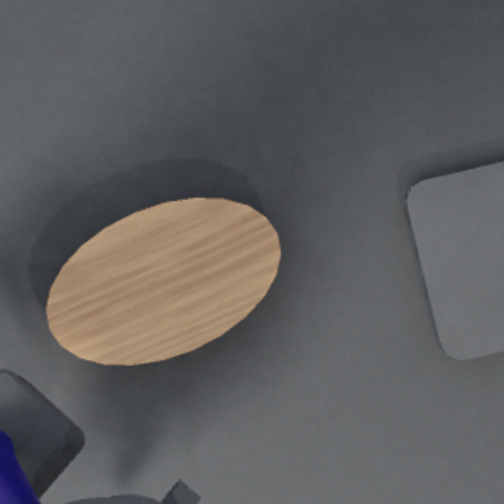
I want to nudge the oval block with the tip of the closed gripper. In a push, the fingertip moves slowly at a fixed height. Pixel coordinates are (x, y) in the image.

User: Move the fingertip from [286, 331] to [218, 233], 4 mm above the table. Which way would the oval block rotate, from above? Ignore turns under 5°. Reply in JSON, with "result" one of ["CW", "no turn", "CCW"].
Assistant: {"result": "CCW"}
